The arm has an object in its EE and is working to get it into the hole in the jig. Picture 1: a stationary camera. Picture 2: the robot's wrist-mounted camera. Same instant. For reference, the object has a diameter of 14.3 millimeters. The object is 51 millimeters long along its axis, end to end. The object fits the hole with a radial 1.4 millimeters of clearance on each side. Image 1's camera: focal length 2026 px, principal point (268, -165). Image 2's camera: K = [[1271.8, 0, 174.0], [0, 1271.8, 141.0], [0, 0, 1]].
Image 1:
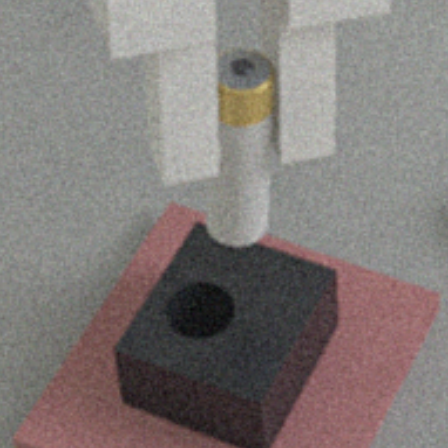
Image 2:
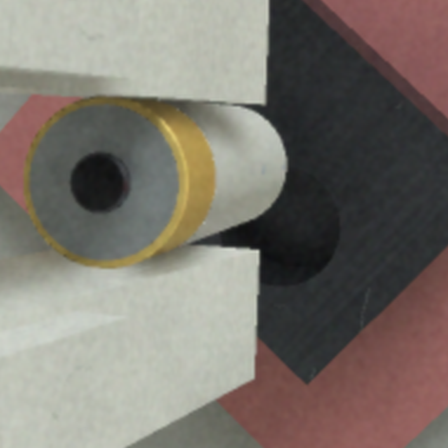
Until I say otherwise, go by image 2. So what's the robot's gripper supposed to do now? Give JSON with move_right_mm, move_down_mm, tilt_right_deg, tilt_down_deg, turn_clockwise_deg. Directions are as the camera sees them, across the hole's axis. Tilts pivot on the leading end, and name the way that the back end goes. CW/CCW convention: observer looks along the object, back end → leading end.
{"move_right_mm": 2.1, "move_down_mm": 11.3, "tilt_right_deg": 0, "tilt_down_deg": 5, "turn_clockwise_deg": 0}
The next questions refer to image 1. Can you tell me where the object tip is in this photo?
(237, 224)
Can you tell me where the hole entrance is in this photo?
(200, 310)
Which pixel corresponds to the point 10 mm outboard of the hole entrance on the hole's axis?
(197, 283)
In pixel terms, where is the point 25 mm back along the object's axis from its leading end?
(239, 149)
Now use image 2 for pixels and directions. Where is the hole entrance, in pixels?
(278, 226)
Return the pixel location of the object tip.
(228, 164)
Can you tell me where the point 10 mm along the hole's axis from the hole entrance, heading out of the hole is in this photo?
(266, 238)
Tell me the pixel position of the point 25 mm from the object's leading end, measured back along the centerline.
(177, 171)
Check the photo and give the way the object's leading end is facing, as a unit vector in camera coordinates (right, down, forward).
[0.25, -0.01, 0.97]
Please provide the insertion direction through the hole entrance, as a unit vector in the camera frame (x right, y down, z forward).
[0.24, -0.09, 0.96]
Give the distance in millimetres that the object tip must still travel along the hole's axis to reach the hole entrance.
24.8 mm
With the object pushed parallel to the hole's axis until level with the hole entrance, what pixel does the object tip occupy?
(264, 144)
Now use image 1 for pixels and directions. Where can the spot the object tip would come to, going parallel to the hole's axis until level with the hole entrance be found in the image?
(242, 291)
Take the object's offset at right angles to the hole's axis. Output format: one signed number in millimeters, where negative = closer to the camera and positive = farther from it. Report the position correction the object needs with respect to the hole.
-4.3
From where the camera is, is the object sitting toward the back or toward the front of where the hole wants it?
back
